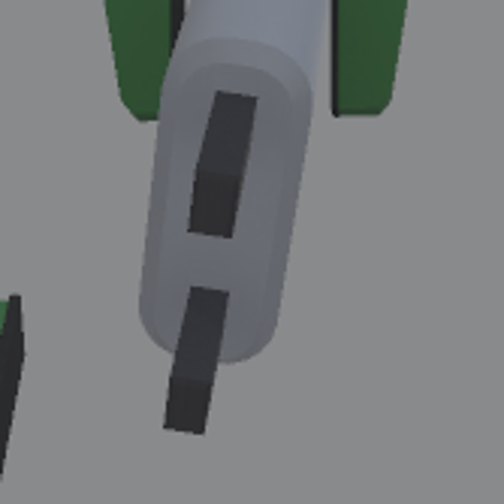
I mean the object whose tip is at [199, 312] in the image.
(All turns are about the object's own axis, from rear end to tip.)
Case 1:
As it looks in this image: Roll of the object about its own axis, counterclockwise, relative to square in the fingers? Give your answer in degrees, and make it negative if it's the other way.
-11
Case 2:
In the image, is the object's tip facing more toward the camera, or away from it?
toward
